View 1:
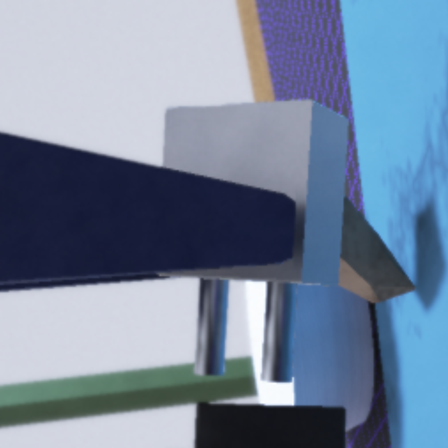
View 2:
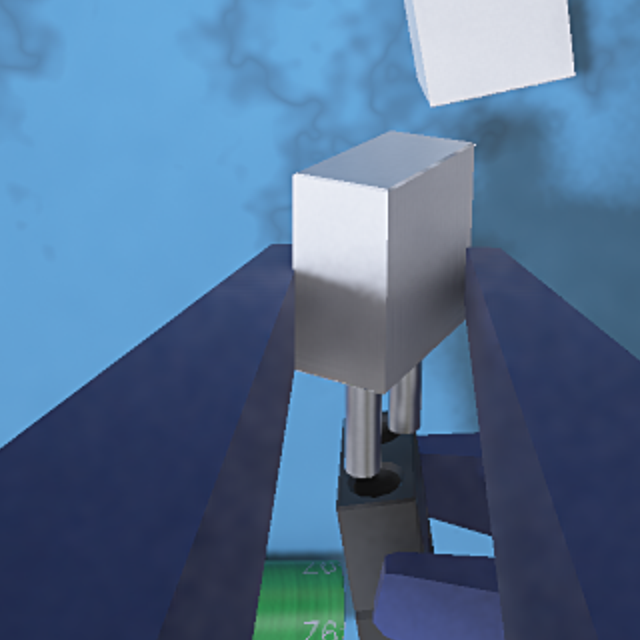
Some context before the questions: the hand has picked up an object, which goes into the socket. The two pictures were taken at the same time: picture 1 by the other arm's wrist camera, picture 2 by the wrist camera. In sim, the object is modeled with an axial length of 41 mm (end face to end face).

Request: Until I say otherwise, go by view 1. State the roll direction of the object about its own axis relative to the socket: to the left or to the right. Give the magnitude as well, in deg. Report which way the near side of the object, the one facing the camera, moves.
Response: Left, 27.7 degrees

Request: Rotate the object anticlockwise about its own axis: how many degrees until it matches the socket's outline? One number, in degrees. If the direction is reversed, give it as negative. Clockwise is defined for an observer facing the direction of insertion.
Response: +27.7

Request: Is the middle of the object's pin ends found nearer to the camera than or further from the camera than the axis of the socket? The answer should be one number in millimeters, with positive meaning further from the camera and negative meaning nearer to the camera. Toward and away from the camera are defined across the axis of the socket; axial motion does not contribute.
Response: -1.6

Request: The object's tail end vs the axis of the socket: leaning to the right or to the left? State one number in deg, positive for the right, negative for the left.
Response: +1.4

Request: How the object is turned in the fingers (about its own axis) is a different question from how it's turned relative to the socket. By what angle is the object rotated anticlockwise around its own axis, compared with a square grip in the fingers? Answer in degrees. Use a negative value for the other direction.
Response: -27.7

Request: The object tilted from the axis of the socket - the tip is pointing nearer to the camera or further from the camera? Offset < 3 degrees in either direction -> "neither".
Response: Further
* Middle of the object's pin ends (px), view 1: (241, 377)
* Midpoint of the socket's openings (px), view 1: (271, 405)
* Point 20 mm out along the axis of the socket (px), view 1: (274, 279)
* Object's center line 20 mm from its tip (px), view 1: (249, 248)
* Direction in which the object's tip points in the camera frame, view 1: [-0.06, 1.00, 0.04]
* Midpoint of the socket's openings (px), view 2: (376, 453)
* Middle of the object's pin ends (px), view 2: (384, 445)
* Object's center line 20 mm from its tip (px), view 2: (386, 309)
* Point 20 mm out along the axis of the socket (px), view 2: (356, 325)
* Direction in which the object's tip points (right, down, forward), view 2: [-0.02, 0.98, 0.21]
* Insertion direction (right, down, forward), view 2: [0.14, 0.96, 0.24]
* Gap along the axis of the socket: 4.1 mm
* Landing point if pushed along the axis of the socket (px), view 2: (388, 471)
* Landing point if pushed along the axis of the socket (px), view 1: (240, 404)

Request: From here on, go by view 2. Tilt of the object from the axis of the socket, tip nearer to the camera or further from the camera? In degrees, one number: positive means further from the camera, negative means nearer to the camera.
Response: -0.7

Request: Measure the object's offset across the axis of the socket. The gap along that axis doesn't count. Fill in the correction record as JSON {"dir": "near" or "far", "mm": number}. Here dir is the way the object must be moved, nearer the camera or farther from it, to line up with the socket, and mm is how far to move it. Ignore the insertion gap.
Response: {"dir": "far", "mm": 4.8}

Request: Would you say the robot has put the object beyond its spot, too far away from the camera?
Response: No
